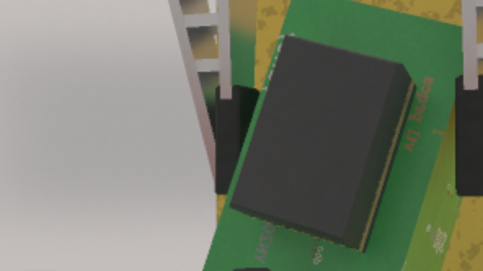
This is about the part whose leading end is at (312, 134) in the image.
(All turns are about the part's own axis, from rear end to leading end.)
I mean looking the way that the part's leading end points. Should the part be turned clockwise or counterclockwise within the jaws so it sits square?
Clockwise
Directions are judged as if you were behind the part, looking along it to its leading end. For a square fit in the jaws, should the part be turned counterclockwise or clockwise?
Clockwise
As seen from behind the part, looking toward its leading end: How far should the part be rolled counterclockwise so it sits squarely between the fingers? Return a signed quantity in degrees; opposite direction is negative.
-15
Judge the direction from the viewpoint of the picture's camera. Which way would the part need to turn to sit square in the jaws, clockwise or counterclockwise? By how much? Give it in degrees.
Counterclockwise, 15 deg
